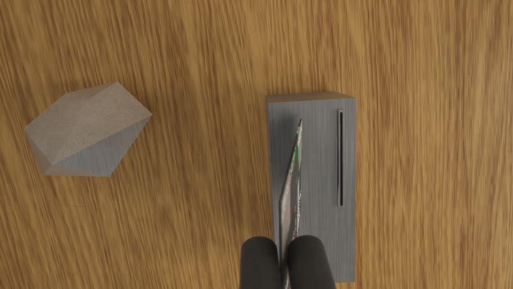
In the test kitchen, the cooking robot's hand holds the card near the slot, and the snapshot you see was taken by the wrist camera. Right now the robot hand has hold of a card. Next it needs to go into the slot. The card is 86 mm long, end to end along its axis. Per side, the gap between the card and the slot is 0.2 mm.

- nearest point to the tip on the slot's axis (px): [344, 163]
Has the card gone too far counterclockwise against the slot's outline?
No
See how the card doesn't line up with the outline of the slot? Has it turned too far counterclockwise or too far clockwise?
clockwise
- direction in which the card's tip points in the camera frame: [0.19, -0.34, 0.92]
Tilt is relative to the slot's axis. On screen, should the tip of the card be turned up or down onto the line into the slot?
down
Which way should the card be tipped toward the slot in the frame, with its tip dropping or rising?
dropping
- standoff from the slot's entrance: 6.3 mm
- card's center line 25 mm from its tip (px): [296, 187]
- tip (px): [300, 166]
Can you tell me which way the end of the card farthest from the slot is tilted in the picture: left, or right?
Left
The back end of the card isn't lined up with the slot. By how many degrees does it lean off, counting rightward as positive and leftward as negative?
-11°
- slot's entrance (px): [341, 160]
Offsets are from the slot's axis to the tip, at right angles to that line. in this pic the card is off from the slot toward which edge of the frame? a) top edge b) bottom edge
b
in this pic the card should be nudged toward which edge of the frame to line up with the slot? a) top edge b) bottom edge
a
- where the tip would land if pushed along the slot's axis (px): [298, 163]
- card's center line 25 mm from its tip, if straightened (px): [307, 181]
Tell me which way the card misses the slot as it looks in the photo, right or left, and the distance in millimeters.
Left, 23.9 millimeters
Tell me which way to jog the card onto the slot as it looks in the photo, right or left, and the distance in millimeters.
Right, 23.9 millimeters
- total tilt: 14°
